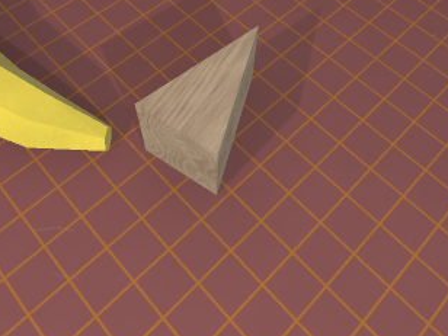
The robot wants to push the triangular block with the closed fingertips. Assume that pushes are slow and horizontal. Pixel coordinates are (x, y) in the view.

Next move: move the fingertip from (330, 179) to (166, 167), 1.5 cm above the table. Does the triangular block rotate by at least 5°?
Yes

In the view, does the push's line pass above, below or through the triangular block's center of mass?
Below it

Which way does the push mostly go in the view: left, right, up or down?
left
